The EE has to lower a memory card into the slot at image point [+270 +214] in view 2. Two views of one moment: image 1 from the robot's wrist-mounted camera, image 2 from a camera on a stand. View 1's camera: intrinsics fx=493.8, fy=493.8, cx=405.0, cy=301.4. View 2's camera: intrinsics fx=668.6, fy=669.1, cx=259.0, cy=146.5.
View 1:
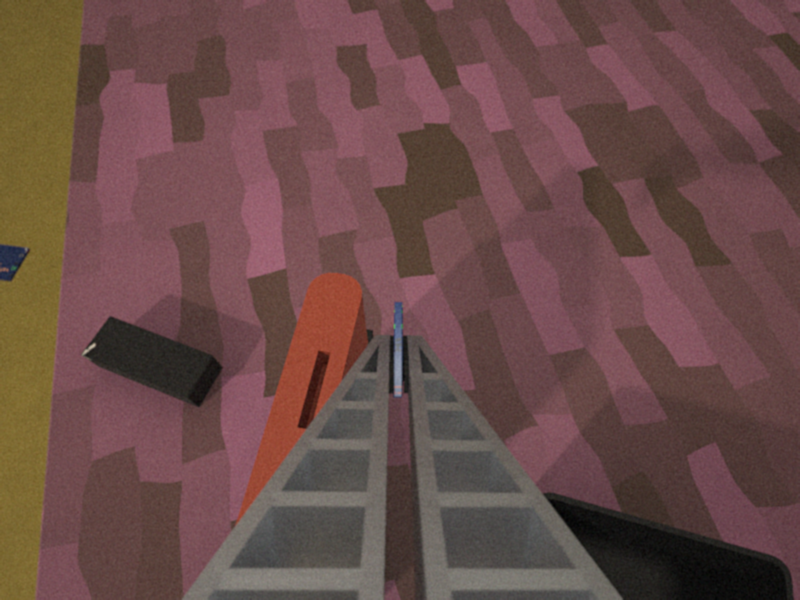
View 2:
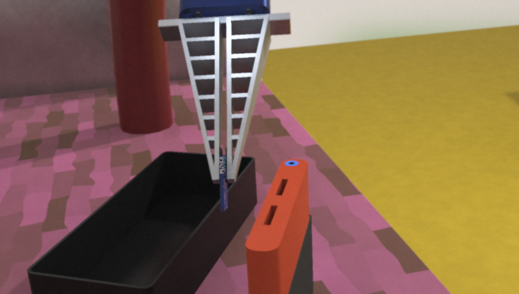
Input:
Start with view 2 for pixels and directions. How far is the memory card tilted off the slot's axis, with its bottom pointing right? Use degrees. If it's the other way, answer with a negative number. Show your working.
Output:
Bottom at [224, 209]
30 mm back along its center line: [223, 159]
If it were straight, that would be at [220, 163]
The difference has a component of 2.2 px right
At about 1.7 px/mm, that's 2.2 / 1.7 = 1.3 mm
Its back end leans asin(1.3 / 30) = 2° that way, so its bottom points left
Answer: -2

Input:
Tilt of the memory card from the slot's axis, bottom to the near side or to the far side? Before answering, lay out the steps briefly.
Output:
If it were straight, the memory card would be seen about 64° from end-on
It's seen about 84° from end-on
Its back end leans 84 - 64 = 20° to the far side, so its bottom points to the near side
Answer: Near side

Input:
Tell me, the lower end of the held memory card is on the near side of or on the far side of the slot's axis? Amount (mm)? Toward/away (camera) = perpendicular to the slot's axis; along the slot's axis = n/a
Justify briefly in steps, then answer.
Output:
View 2: bottom at [224, 209], slot at [270, 214]
View 1: bottom at [399, 353], slot at [314, 388]
Let g be the gap along the axis, d the offset away from view 2's camera, and s the offset to the right in view 2
s ≈ -27.9 mm
In view 2 it looks 4.4 mm out along the axis: 0.89 g + 0.45 d + 0.02 s = 4.4
In view 1 it looks -1.5 mm out along the axis: 0.35 g - 0.86 d + 0.37 s = -1.5
Solving: g = 8.9 mm, d = -6.6 mm
Answer: Near side, 6.6 mm

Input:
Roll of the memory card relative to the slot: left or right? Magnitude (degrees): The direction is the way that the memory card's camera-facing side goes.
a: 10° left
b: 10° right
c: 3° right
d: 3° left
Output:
b

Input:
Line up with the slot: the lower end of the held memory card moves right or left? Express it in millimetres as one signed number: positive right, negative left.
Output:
27.9

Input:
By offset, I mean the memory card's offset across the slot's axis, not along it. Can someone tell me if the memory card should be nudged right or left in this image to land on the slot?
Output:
It should be nudged right.
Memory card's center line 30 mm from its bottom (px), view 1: [398, 349]
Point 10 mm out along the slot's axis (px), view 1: [309, 378]
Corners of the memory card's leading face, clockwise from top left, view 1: [396, 316], [403, 316], [402, 392], [396, 392]
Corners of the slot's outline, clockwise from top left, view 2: [271, 205], [277, 205], [270, 225], [263, 224]
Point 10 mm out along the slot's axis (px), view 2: [269, 200]
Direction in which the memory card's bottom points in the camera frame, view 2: [0.02, 1.00, 0.02]
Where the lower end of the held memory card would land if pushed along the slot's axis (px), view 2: [225, 222]
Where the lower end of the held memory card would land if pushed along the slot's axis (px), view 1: [399, 363]
